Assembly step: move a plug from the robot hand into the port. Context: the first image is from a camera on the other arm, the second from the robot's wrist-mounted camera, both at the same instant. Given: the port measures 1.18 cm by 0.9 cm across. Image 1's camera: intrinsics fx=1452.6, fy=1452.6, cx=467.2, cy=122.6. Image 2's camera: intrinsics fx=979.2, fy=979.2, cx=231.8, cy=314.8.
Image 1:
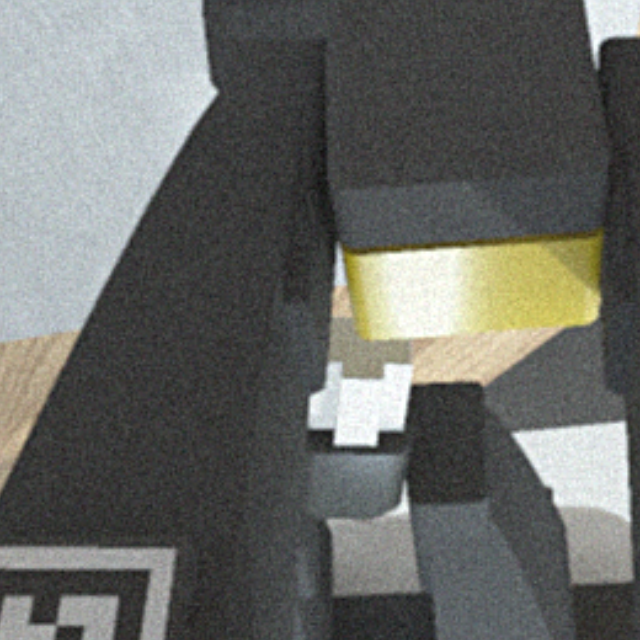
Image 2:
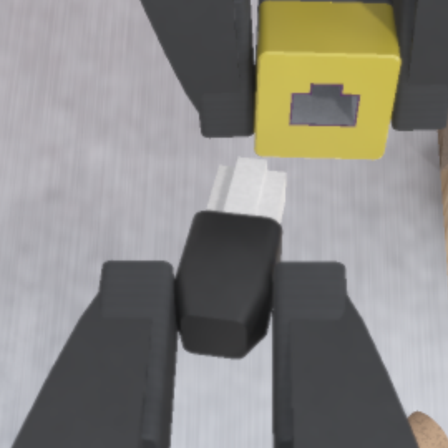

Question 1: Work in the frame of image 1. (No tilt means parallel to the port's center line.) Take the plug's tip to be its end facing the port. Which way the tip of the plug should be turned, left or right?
It should be turned to the left.
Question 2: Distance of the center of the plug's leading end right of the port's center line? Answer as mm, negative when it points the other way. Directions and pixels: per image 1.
-13
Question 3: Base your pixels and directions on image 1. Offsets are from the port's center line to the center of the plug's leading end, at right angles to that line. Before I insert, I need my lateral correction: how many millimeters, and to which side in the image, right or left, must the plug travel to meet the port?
13 mm, right
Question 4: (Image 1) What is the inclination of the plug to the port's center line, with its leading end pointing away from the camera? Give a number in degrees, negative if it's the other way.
3
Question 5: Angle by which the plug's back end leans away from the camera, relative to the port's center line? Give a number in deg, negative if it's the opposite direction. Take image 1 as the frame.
-3
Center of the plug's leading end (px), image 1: [363, 339]
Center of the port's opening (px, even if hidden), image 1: [469, 235]
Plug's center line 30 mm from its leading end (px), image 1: [348, 467]
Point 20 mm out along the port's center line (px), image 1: [474, 330]
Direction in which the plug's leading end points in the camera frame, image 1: [0.12, -0.68, -0.72]
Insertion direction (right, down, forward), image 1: [-0.03, -0.63, -0.78]
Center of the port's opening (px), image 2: [324, 109]
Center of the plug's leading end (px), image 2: [252, 182]
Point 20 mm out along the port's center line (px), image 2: [328, 184]
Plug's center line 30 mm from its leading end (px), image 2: [221, 307]
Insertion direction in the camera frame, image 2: [0.02, -0.78, 0.63]
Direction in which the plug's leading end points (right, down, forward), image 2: [0.17, -0.72, 0.67]
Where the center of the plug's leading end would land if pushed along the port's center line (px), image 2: [253, 107]
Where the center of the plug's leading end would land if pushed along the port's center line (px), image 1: [347, 244]
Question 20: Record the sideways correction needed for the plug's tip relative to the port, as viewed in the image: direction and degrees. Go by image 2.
Left, 9°
